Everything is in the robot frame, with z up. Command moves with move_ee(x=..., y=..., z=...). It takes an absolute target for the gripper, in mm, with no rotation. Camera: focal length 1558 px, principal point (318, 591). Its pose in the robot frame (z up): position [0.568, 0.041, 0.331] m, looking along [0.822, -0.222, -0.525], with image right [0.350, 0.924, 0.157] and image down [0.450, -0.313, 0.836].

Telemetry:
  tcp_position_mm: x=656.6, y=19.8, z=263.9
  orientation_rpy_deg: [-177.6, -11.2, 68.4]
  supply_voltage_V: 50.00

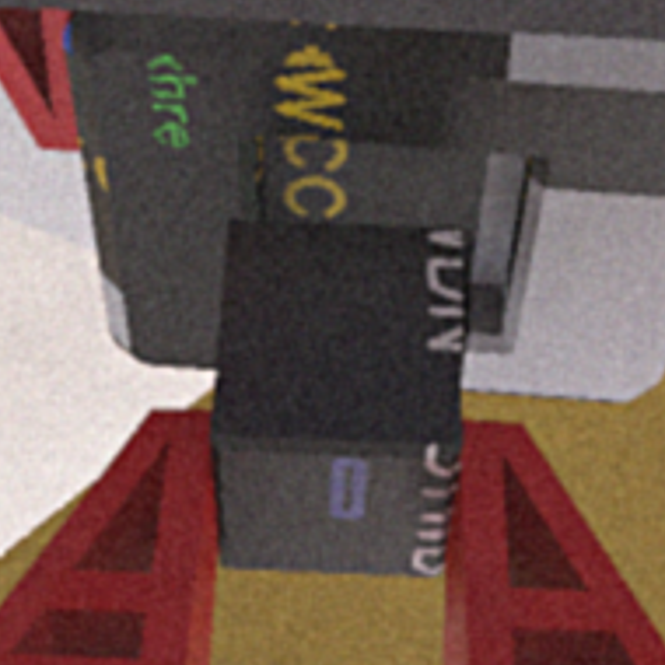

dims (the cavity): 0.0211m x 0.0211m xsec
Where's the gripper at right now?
x=656.6, y=19.8, z=263.9
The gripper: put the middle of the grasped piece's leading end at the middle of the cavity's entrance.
move_ee(x=659.8, y=23.4, z=258.6)
